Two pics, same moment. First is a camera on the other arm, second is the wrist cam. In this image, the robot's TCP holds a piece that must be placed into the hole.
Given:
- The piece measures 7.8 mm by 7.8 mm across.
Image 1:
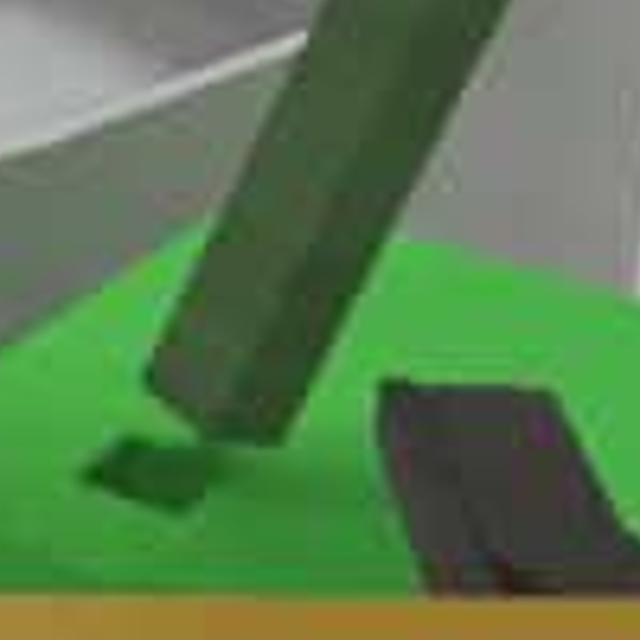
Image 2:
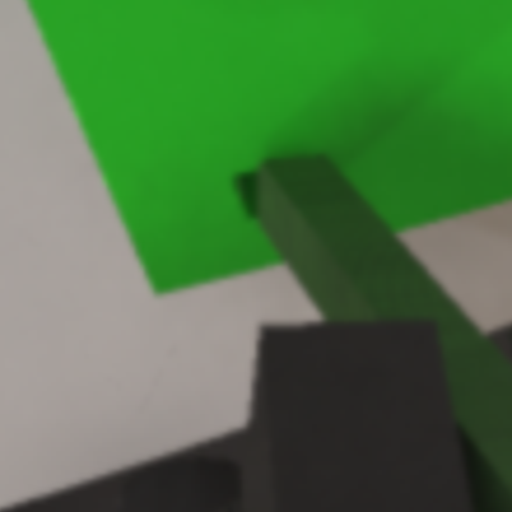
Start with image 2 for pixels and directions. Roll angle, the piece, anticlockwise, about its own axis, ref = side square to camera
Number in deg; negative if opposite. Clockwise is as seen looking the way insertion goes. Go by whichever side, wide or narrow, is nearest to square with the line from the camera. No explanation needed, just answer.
-36
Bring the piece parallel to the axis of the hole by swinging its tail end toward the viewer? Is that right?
no
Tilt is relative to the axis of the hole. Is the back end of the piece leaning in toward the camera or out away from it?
toward
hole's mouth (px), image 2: (276, 191)
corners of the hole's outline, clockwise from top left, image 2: (233, 177), (304, 159), (317, 204), (249, 223)
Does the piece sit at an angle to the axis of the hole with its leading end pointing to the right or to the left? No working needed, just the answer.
left
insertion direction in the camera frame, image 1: [-0.05, 0.88, 0.48]
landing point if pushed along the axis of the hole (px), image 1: (202, 458)
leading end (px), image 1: (206, 418)
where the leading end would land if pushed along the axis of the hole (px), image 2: (285, 167)
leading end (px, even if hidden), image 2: (290, 187)
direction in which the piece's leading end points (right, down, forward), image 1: [-0.41, 0.87, 0.28]
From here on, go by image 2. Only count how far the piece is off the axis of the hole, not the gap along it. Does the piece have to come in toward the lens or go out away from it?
out
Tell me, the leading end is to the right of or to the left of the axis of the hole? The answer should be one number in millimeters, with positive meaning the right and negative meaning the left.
+1.6
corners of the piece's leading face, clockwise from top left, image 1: (144, 390), (205, 401), (268, 447), (208, 437)
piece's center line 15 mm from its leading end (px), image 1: (304, 224)
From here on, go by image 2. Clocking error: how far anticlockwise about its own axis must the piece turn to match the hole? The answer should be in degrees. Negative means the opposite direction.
+19
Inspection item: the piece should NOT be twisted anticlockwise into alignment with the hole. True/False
False
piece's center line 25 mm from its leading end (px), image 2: (364, 282)
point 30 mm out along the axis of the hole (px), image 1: (192, 53)
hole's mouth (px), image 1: (154, 470)
